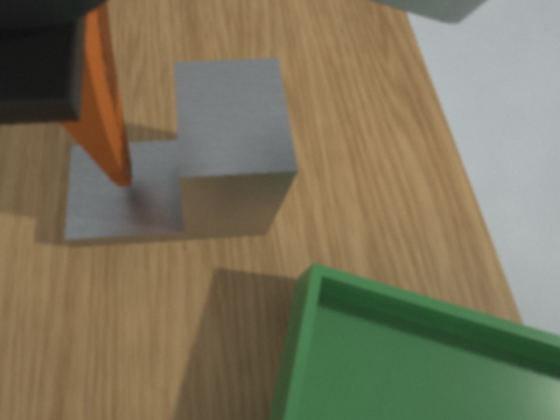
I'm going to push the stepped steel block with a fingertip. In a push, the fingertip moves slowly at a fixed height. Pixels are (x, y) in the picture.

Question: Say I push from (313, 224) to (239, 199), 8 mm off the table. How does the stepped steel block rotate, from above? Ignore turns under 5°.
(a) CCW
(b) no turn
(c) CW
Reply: b
